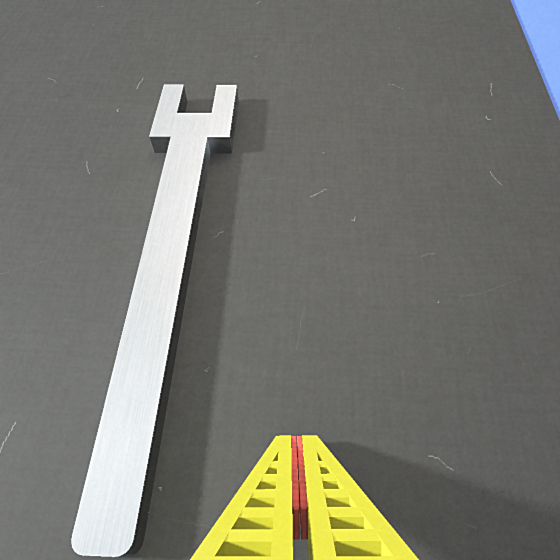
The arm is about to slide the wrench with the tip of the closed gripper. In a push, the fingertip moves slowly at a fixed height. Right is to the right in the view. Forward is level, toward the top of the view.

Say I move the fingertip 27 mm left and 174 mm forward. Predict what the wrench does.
It slides along with almost no turn.

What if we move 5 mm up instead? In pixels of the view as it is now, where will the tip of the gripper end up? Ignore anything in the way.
[296, 443]

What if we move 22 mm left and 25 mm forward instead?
[228, 367]
